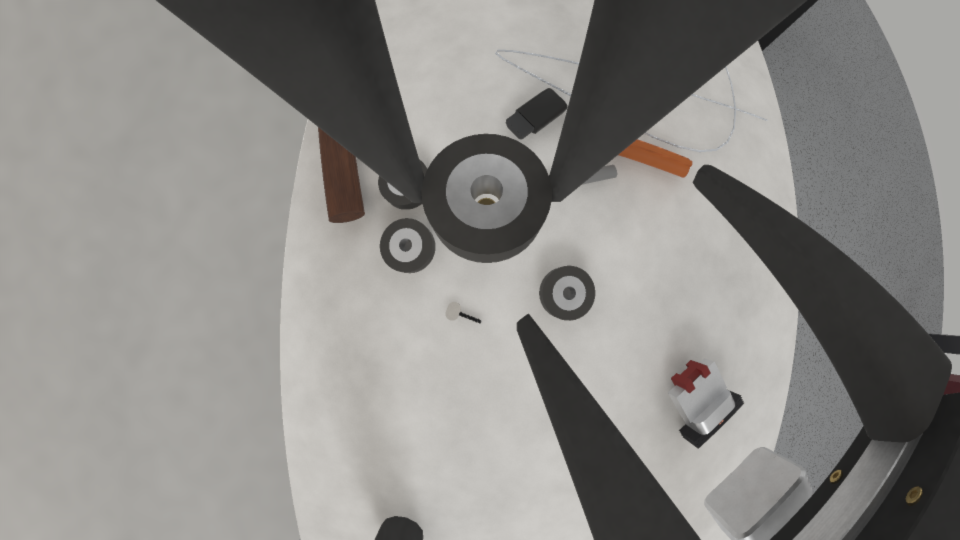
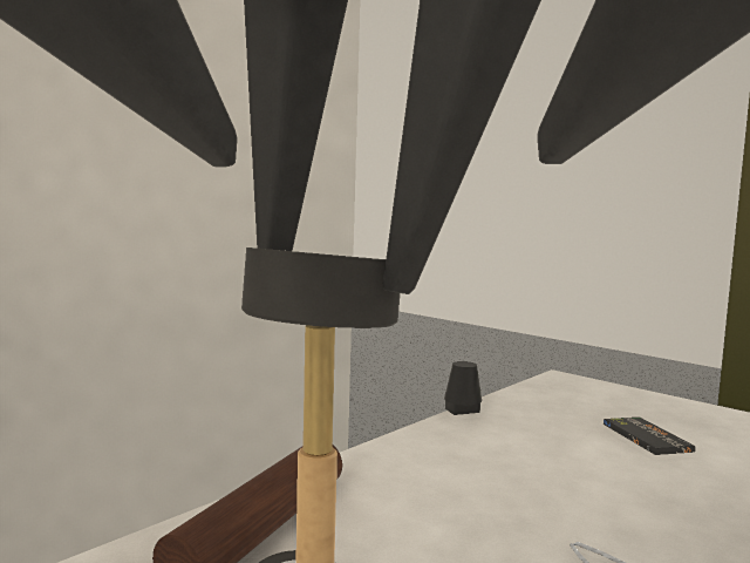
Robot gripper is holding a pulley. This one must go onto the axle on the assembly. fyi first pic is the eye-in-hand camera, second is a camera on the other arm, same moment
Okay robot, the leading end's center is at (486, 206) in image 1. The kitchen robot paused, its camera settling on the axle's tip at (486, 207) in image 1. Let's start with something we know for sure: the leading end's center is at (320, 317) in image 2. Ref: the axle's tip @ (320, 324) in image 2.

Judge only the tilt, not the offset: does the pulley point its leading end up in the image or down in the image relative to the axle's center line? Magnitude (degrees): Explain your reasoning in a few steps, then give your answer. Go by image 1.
Leading end at (486, 206)
10 mm back along its center line: (486, 196)
If it were straight, that would be at (486, 199)
The difference has a component of 2.8 px up in the image
At about 2.99 px/mm, that's 2.8 / 2.99 = 0.9 mm
Its tail end leans asin(0.9 / 10) = 5° that way, so its leading end points down in the image
So: Down, 5 degrees
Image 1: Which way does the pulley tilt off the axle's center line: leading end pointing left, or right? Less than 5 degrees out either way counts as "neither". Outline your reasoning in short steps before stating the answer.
Leading end at (486, 206)
10 mm back along its center line: (486, 196)
If it were straight, that would be at (486, 199)
The difference has a component of 0.1 px left
At about 3.12 px/mm, that's 0.1 / 3.12 = 0.0 mm
Its tail end leans asin(0.0 / 10) = 0° that way
So: neither
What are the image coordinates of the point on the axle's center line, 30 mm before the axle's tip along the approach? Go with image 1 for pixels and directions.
(486, 182)
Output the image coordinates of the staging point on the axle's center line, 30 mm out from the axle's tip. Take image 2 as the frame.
(322, 207)
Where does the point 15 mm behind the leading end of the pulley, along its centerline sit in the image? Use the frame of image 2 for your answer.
(325, 259)
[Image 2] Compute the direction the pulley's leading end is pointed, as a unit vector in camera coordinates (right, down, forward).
[-0.09, 1.00, 0.04]
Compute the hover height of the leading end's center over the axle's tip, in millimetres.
1.9 mm
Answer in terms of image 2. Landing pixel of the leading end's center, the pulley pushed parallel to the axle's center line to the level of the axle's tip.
(320, 324)
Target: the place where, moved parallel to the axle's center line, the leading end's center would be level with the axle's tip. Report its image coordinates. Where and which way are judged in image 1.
(486, 208)
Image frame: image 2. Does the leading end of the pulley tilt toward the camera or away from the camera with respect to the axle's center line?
Toward
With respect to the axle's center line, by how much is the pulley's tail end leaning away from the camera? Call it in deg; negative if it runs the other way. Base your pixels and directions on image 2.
4
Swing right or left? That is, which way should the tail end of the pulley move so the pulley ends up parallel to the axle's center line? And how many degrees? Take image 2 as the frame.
Left, 4 degrees
